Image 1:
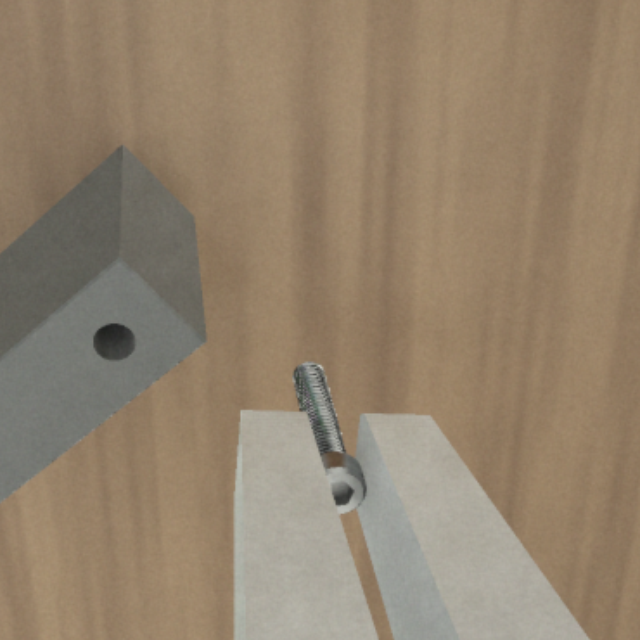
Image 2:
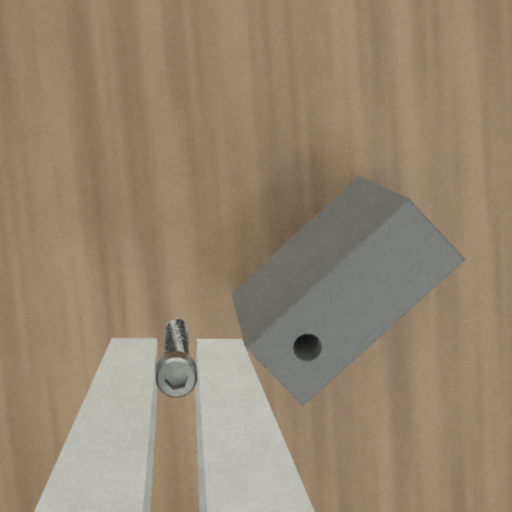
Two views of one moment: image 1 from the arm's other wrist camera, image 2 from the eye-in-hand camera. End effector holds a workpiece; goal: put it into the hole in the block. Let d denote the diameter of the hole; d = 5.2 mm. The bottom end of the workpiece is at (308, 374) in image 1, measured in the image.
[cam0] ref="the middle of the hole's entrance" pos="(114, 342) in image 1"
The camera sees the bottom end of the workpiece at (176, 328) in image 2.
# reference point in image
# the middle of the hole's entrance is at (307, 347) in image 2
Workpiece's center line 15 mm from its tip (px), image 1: (325, 445)
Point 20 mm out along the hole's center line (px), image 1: (111, 435)
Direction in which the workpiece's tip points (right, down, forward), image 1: [0.03, -0.51, 0.86]
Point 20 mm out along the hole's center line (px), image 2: (329, 390)
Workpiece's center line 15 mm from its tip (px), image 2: (176, 358)
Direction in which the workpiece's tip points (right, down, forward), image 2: [-0.01, -0.14, 0.99]
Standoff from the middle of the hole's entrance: 1 mm
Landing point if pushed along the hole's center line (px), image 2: (176, 327)
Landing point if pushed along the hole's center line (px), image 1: (307, 372)

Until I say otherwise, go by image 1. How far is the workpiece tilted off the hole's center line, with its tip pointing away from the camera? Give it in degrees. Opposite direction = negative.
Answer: 0

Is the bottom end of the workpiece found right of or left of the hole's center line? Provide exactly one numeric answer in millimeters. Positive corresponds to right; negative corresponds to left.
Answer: +23

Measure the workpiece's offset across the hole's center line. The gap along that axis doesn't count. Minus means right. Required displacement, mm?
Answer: 23 mm

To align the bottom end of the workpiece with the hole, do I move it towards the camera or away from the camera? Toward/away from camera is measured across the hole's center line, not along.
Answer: Towards
